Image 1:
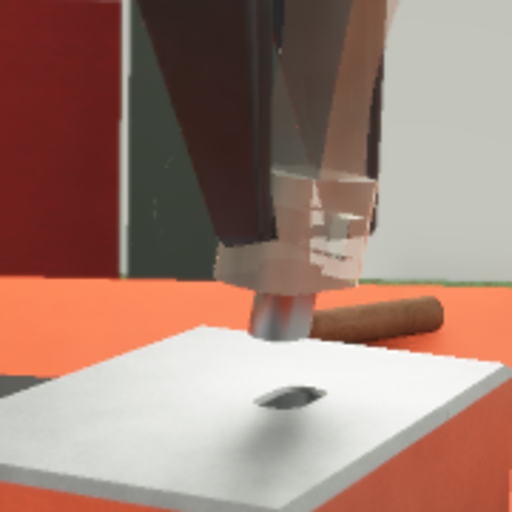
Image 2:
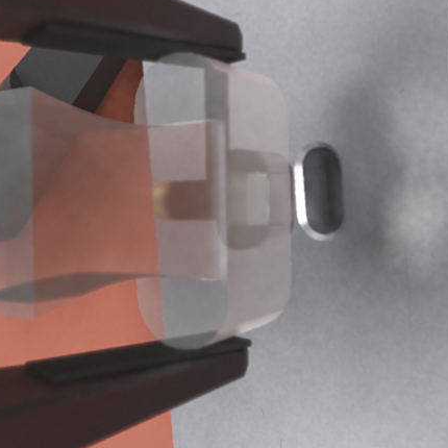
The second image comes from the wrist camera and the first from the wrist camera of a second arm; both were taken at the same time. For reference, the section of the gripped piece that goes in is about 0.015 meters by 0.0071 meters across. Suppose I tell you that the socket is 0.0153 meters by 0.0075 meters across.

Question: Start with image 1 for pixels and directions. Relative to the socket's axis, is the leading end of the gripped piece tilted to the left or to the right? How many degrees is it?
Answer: 9° left
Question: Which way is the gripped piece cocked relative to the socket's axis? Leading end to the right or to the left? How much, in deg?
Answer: 9° left
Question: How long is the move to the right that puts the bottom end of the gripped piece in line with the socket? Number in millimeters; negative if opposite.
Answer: 2
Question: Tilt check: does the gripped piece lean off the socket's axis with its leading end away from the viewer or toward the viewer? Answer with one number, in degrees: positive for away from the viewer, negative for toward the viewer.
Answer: -2
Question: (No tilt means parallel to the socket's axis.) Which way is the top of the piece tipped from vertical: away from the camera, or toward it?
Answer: away
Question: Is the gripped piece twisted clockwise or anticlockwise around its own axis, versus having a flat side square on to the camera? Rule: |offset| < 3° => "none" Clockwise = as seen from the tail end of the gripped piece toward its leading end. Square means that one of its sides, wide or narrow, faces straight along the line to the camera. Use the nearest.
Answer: Clockwise
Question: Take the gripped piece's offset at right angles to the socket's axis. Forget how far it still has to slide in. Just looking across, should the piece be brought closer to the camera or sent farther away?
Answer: closer
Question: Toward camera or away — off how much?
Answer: 1 mm away from the camera.
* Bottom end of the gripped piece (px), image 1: (278, 336)
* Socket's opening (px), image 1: (290, 397)
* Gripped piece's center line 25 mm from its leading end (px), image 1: (306, 187)
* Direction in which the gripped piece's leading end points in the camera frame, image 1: [-0.20, 0.97, 0.17]
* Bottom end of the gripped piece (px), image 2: (274, 198)
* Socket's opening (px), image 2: (319, 191)
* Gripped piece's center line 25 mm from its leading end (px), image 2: (189, 200)
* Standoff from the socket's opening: 10 mm
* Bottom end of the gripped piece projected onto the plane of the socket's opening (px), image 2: (306, 192)
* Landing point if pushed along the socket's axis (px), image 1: (276, 395)
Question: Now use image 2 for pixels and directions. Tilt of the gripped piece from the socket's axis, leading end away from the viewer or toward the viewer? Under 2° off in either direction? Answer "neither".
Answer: Away
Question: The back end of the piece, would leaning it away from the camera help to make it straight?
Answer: Yes
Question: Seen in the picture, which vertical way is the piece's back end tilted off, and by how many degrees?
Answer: Up, 5°
